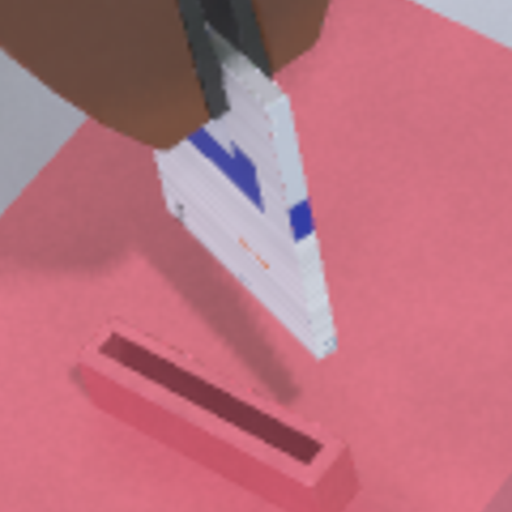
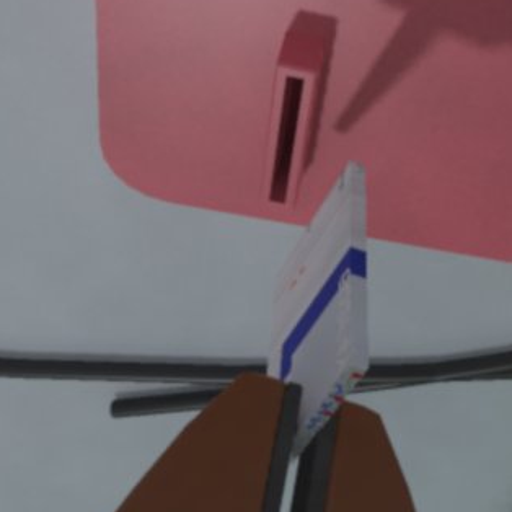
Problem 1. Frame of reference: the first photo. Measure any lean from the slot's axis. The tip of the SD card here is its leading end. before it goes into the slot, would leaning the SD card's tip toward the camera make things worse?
yes

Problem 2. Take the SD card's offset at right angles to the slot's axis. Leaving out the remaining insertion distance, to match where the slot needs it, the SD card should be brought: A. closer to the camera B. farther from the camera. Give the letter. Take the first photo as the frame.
A

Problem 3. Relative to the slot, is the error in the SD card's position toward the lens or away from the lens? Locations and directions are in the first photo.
Away from the lens

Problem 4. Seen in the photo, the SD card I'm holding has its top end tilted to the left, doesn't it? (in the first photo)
No

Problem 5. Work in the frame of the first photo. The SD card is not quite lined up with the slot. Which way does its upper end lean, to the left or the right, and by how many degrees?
To the right, 3°

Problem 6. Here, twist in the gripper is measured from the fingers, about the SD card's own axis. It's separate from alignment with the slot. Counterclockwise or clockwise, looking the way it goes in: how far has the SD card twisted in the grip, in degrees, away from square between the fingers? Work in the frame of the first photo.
clockwise, 2 degrees

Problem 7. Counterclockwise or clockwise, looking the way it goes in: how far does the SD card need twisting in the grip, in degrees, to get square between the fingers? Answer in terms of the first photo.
counterclockwise, 2 degrees

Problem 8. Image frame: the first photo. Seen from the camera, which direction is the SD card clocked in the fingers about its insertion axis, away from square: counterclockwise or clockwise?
clockwise

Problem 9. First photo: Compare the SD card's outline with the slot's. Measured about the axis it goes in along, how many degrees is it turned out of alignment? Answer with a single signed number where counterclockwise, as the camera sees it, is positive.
-17 degrees

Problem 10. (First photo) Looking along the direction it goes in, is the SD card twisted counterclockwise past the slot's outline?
No.

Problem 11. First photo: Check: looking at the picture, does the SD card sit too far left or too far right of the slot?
Too far right

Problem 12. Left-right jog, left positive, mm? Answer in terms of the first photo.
7 mm
